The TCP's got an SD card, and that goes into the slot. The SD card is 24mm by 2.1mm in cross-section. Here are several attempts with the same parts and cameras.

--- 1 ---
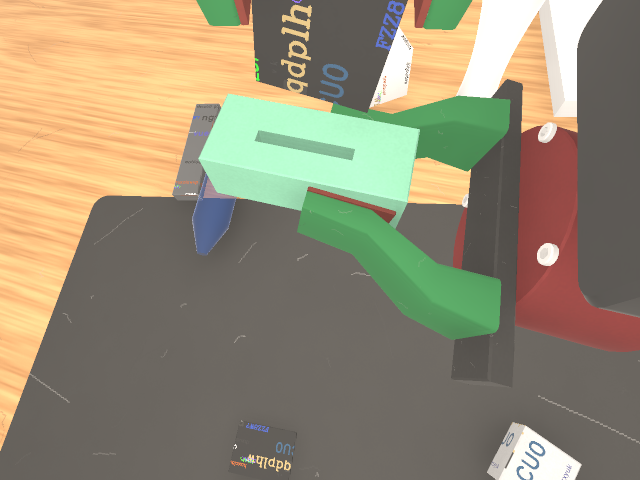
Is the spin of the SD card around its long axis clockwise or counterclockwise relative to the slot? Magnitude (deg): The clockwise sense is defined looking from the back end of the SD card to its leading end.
0°
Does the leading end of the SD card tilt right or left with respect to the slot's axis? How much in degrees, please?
Left, 8°
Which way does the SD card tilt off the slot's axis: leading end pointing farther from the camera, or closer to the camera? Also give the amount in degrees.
Farther, 2°
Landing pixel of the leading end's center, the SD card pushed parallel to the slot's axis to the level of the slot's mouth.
(314, 144)

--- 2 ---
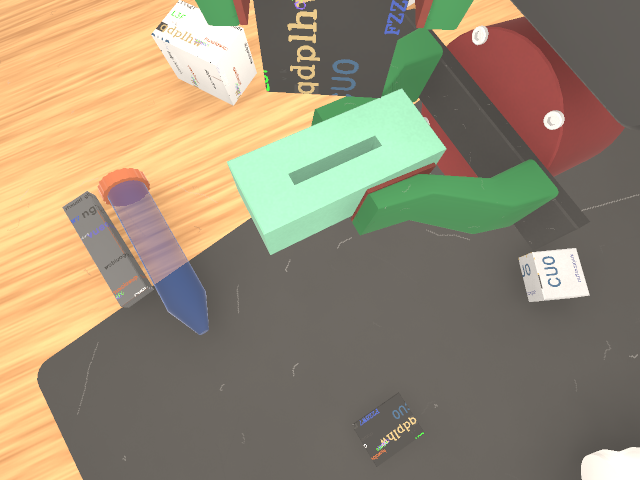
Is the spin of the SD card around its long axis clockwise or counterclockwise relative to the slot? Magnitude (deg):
Clockwise, 30°
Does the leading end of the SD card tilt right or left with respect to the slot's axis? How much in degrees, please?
0°
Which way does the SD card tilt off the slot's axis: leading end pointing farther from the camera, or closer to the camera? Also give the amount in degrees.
0°
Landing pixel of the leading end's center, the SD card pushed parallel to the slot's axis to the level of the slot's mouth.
(320, 141)

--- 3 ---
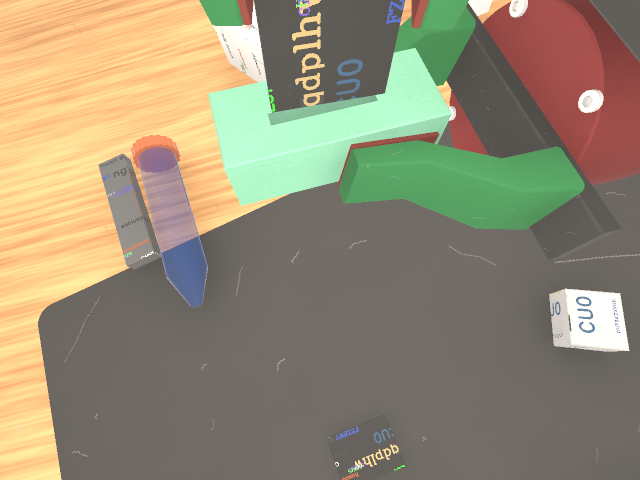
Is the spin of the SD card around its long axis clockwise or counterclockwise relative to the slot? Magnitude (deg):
Clockwise, 3°
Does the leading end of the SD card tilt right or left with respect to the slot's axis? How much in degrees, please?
Left, 1°
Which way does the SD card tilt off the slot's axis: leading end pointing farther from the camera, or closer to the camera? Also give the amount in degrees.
Closer, 3°
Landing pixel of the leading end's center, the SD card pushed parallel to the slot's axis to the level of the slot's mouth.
(327, 121)

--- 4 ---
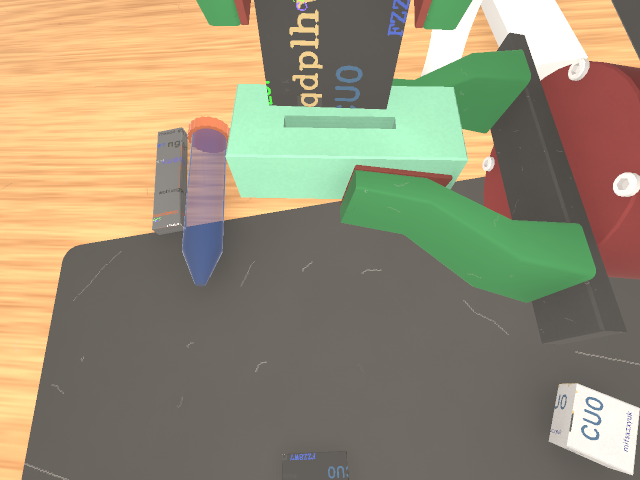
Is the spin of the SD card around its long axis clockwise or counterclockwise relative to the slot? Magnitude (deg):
Clockwise, 1°
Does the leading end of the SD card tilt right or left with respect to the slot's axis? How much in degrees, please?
0°
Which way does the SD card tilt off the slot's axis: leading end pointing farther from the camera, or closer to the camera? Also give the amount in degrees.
Closer, 4°
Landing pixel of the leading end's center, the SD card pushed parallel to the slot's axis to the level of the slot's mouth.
(327, 129)

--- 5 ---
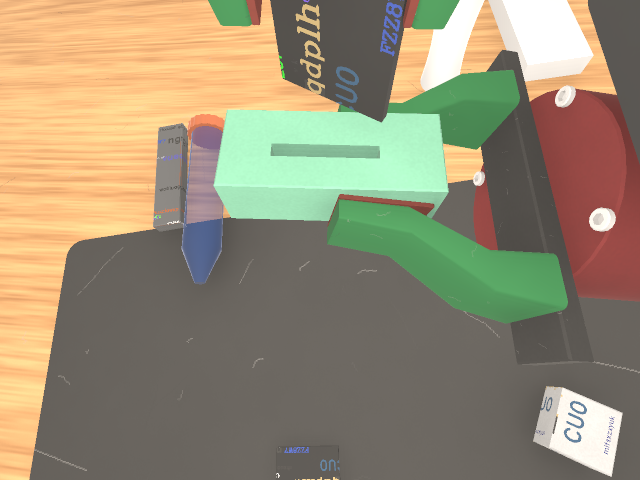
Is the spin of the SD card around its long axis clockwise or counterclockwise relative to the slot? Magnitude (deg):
Clockwise, 30°
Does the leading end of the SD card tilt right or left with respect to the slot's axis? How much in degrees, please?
Right, 1°
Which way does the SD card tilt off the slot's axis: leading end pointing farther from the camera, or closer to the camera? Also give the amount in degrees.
Closer, 1°
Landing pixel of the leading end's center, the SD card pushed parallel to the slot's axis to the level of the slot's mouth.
(331, 133)

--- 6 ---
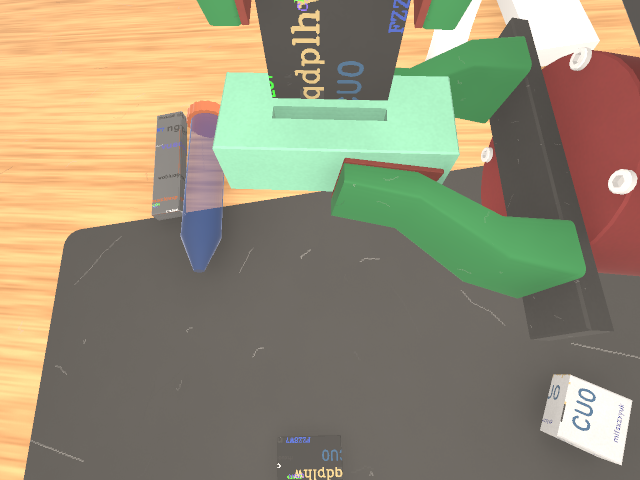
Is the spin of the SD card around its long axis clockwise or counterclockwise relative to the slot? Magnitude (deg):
0°
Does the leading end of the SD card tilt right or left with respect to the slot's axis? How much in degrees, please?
0°
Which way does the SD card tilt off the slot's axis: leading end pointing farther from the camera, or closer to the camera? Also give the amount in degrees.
0°
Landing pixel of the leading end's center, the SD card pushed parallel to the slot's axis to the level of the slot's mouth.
(329, 113)
